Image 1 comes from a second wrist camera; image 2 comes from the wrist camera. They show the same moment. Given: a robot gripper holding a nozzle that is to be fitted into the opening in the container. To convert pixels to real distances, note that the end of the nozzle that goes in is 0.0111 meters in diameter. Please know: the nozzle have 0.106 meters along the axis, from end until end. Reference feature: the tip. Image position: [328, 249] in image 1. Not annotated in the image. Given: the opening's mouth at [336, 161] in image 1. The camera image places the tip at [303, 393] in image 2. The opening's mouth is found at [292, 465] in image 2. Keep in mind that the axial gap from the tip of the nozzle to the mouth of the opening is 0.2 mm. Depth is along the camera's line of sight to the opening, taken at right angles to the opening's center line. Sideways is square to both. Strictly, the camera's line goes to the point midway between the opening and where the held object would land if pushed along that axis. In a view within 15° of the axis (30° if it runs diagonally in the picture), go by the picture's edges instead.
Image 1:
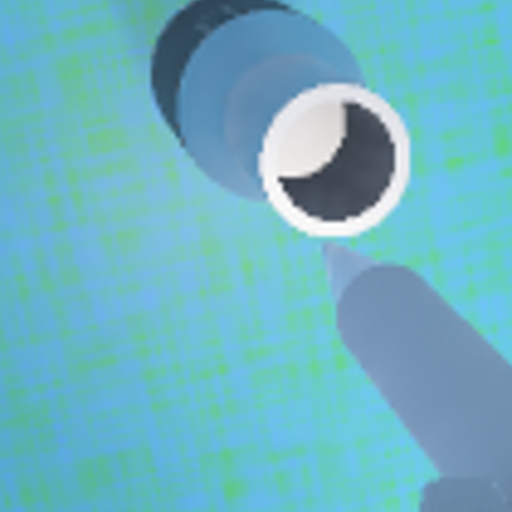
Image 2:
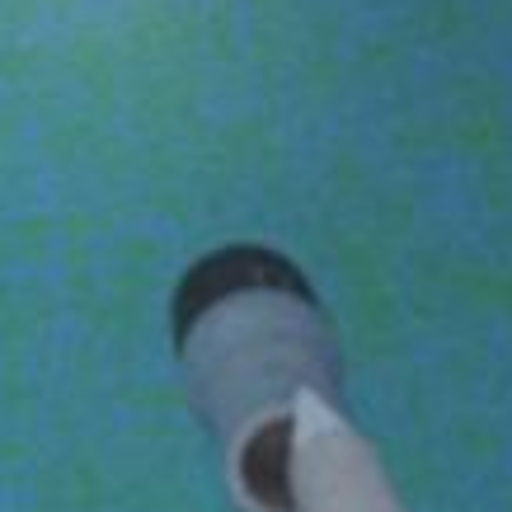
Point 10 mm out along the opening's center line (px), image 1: [353, 176]
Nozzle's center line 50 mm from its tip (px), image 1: [426, 361]
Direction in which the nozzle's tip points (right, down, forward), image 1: [-0.05, -0.25, 0.97]
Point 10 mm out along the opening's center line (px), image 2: [300, 490]
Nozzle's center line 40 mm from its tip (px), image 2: [343, 495]
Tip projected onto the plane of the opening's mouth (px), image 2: [303, 392]
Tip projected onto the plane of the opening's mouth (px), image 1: [328, 248]

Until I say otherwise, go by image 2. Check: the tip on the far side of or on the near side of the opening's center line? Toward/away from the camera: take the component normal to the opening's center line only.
Near side

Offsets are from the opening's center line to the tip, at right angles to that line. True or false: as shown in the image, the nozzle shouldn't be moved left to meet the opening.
False

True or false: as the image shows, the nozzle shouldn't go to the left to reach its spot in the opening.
False

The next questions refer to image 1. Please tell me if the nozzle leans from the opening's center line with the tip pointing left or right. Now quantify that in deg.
0°

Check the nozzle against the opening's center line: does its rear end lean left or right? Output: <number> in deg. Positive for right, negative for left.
0
